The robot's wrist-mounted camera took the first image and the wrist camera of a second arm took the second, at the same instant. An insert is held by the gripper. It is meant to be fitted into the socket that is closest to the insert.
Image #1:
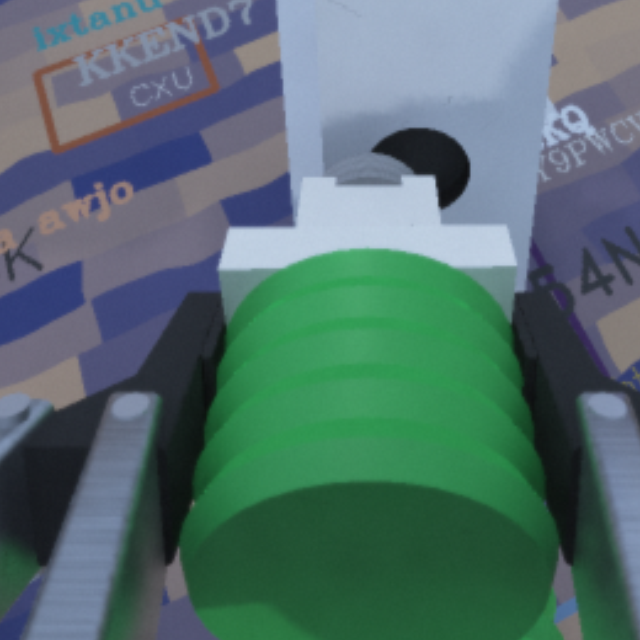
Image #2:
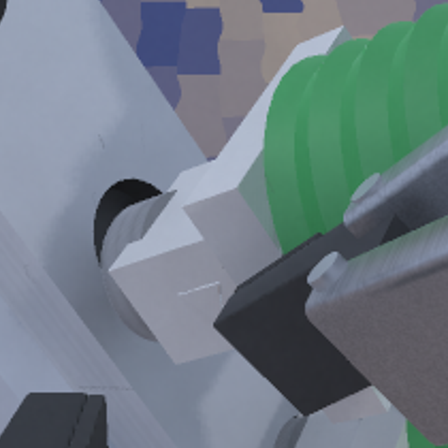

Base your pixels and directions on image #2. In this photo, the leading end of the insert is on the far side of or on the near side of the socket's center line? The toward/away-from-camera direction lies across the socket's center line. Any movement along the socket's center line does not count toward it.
near side
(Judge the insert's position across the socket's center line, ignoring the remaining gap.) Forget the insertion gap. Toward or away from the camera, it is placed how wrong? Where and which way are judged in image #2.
Too much toward the camera
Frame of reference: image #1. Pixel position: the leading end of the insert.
(369, 195)
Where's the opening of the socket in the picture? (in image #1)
(417, 172)
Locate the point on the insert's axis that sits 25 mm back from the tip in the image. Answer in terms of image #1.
(369, 278)
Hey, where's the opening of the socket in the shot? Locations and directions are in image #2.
(143, 244)
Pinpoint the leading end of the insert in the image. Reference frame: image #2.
(150, 273)
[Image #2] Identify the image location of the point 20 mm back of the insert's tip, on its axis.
(242, 244)
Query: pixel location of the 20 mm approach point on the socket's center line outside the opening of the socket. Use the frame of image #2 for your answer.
(229, 215)
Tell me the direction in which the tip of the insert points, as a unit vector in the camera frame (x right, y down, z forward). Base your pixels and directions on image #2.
[-0.80, 0.33, 0.49]
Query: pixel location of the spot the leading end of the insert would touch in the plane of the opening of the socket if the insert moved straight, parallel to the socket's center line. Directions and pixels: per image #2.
(115, 284)
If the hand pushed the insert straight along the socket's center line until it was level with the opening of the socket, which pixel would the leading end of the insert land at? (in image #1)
(369, 173)
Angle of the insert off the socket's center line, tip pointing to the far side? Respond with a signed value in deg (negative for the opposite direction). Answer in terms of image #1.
0
